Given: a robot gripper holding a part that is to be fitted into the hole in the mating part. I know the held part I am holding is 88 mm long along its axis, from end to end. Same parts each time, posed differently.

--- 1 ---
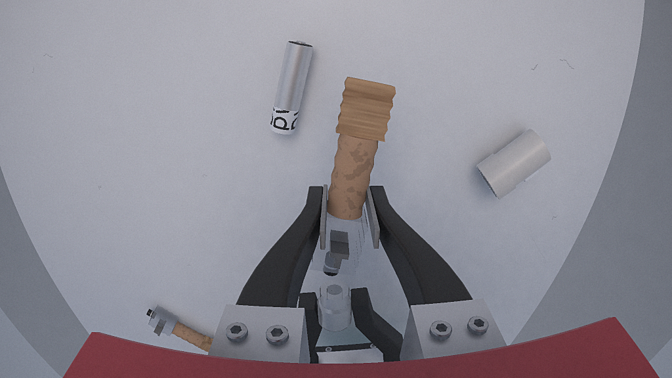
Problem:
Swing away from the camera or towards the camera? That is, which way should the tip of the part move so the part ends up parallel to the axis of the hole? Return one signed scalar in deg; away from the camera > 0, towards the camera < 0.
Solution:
1
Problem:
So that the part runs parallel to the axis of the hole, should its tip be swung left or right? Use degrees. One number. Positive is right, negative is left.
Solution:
11
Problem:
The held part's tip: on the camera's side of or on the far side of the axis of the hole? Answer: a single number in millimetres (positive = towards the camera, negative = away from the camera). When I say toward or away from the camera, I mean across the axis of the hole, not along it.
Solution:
0
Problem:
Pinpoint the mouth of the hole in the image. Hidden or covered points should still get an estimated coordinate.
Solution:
(334, 289)
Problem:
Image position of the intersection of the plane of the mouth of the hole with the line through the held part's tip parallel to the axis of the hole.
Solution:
(331, 289)

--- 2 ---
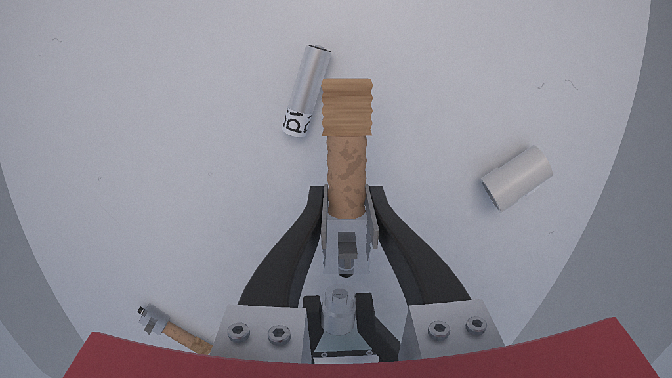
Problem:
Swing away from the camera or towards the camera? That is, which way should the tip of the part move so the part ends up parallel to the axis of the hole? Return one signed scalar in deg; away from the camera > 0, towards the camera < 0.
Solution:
0
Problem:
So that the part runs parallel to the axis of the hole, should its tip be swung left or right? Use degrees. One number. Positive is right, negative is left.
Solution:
-4
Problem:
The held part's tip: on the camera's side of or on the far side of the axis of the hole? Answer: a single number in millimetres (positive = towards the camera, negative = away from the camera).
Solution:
0
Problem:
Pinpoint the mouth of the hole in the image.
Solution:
(340, 293)
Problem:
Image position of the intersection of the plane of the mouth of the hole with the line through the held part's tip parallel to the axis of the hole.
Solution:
(344, 293)

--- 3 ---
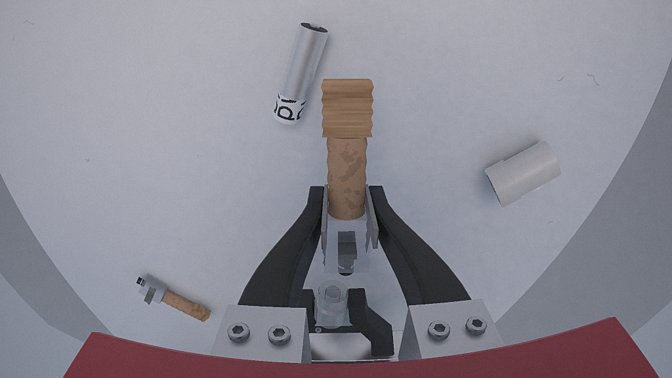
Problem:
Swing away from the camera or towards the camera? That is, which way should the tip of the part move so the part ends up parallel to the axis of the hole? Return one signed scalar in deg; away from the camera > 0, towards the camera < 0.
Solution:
9
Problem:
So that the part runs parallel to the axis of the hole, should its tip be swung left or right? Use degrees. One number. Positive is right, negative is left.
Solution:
-6
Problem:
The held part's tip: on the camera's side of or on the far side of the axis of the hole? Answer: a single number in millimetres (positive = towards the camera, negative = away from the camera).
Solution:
-4
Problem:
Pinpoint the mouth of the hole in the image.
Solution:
(333, 291)
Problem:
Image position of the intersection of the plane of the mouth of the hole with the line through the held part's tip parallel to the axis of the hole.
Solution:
(343, 286)

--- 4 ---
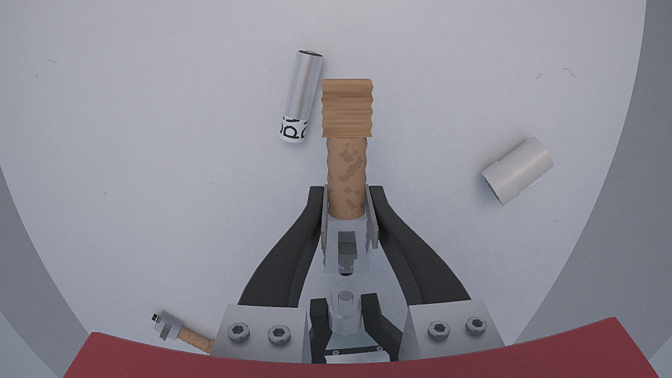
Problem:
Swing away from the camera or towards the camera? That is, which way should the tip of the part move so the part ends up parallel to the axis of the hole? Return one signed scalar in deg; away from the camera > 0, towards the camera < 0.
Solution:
0
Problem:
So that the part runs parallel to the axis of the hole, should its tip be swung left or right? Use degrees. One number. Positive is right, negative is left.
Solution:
0
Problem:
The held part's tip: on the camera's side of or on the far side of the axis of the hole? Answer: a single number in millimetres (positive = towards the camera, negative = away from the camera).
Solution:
0
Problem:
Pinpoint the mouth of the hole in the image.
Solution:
(345, 295)
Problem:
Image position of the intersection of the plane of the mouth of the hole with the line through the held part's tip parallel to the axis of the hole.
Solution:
(345, 295)

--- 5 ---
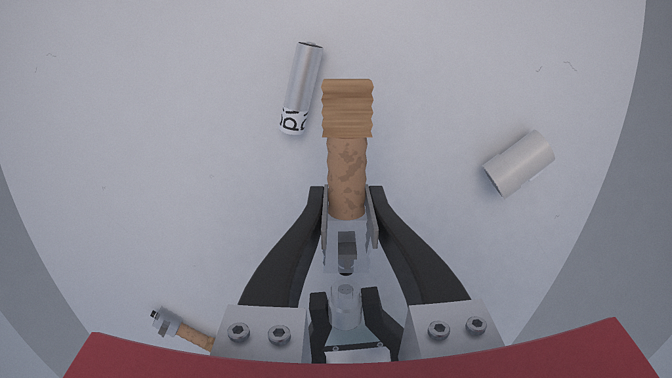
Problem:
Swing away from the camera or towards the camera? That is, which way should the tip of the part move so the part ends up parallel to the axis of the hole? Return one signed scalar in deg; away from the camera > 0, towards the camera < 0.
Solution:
0
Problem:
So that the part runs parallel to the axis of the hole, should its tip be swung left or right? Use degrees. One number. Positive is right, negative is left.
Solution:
0
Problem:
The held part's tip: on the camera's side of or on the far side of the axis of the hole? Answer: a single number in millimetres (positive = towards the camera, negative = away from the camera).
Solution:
0
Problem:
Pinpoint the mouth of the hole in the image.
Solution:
(345, 288)
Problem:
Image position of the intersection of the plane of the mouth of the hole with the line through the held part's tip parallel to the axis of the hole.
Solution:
(345, 288)

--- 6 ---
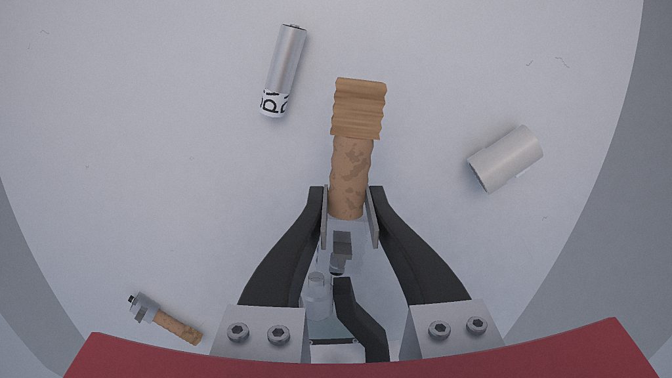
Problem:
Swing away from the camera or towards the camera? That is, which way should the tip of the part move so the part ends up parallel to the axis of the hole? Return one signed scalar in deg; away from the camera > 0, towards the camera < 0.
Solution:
0
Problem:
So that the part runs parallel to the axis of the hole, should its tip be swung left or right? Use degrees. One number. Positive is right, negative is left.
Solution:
3
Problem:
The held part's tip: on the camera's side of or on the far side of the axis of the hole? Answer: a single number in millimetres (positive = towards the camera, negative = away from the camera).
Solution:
-1
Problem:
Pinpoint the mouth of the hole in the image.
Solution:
(316, 276)
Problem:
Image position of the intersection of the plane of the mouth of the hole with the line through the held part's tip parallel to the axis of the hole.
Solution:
(336, 276)
